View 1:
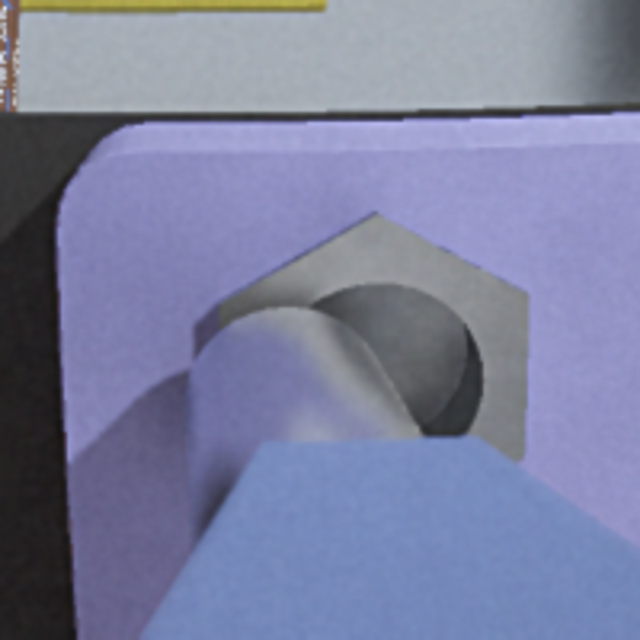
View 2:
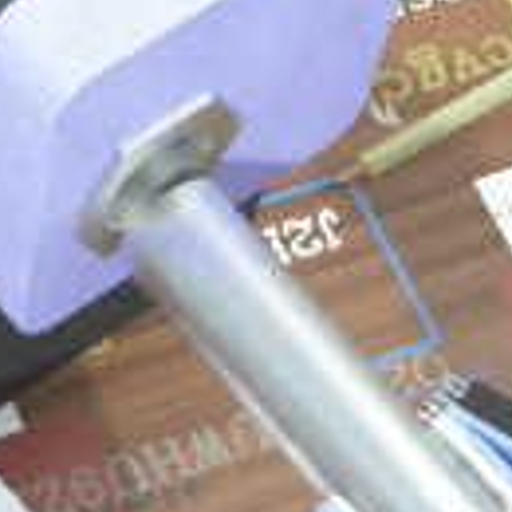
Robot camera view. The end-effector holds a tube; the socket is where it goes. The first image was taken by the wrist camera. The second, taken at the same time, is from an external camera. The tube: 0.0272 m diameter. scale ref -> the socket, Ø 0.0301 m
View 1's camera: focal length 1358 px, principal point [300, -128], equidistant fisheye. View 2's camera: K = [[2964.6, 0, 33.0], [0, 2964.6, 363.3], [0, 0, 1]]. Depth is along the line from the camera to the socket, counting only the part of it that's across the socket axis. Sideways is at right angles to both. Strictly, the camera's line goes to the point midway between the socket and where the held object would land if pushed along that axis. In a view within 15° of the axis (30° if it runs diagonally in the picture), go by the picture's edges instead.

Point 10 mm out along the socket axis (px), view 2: [187, 212]
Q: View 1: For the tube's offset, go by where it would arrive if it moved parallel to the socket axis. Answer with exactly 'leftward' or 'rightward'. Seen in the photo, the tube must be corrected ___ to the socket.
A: rightward
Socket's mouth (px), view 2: [158, 181]
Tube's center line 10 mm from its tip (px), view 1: [292, 426]
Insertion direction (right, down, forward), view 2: [-0.62, -0.71, 0.34]
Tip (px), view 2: [167, 224]
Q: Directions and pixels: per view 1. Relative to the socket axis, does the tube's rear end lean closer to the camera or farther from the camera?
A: Closer
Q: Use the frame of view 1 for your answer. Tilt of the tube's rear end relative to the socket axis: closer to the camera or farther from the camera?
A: Closer
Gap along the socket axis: 5 mm
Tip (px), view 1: [286, 404]
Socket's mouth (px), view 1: [376, 385]
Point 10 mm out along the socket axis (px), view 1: [382, 411]
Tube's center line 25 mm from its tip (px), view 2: [235, 303]
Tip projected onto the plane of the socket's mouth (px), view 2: [154, 210]
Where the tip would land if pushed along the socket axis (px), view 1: [285, 392]
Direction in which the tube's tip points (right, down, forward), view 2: [-0.58, -0.71, 0.41]
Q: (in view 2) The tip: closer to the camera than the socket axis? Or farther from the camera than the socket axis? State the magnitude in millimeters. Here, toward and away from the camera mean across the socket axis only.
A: 11 mm farther
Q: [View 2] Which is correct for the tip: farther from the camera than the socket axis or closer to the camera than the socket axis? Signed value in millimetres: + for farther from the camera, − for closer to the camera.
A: 11
